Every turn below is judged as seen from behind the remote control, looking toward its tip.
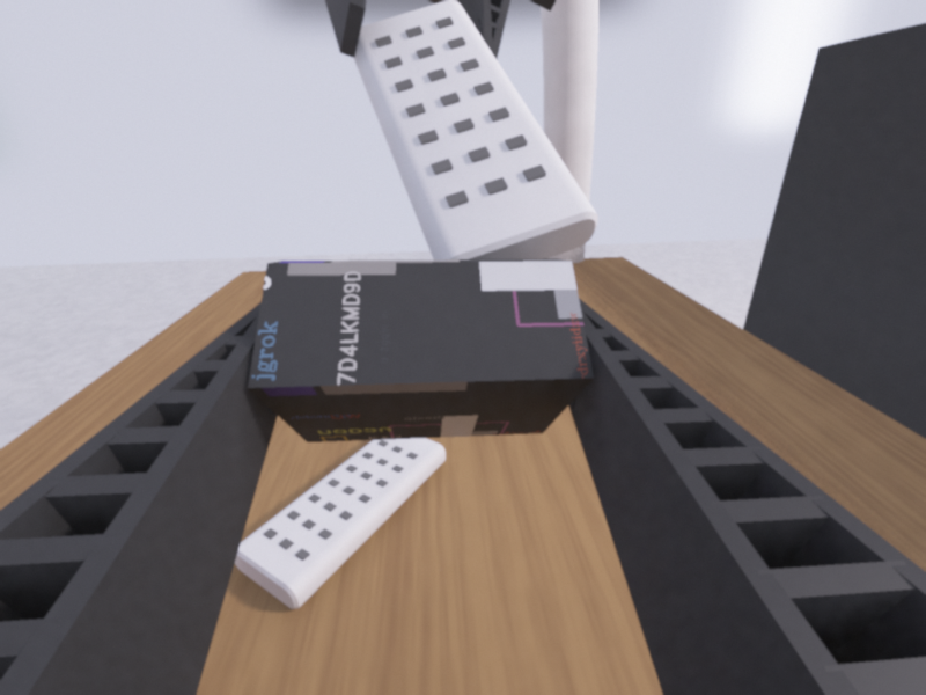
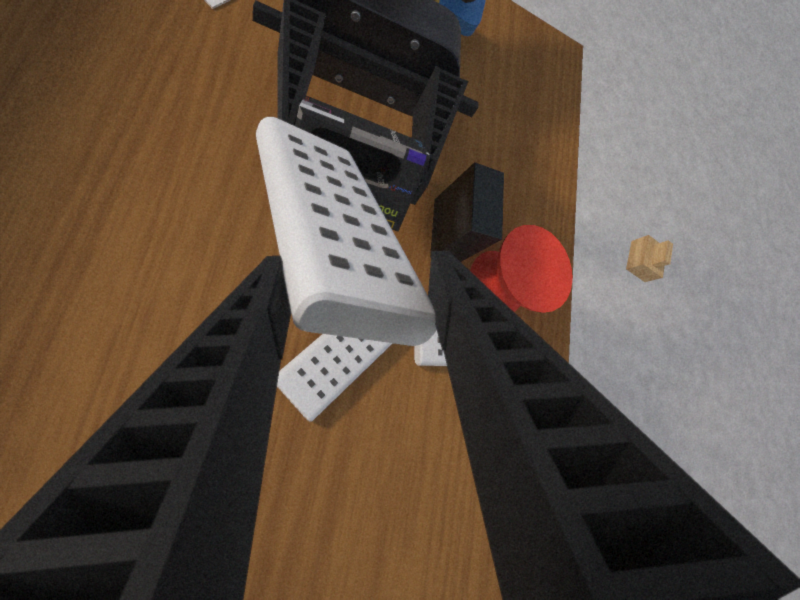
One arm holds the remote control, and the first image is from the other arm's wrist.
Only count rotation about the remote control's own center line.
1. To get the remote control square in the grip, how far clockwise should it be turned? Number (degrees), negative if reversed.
-30
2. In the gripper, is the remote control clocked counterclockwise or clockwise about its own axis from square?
Clockwise
